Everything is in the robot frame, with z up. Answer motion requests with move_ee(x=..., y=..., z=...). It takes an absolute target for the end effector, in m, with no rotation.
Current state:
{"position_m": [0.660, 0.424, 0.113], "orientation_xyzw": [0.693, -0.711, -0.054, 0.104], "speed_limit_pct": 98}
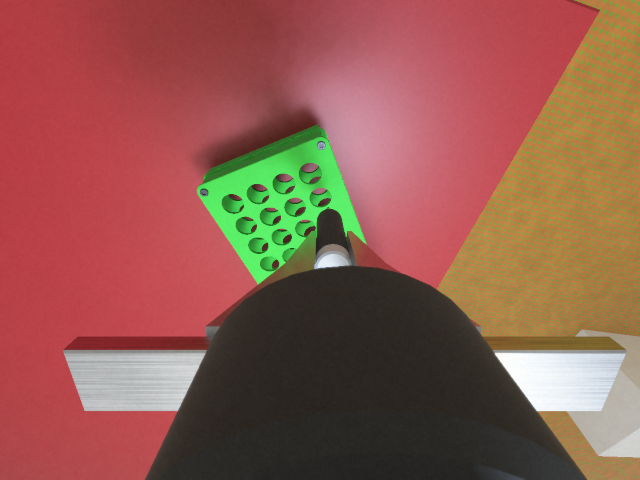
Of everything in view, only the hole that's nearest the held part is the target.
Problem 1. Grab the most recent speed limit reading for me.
98%
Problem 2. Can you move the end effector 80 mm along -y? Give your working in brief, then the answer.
Now at [0.660, 0.424, 0.113]
Move by [0.000, -0.080, 0.000]
x: 0.660 + 0.000 = 0.660
y: 0.424 - 0.080 = 0.344
z: 0.113 + 0.000 = 0.113
Answer: move_ee(x=0.660, y=0.344, z=0.113)
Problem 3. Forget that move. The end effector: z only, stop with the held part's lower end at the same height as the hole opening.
move_ee(x=0.660, y=0.424, z=0.101)
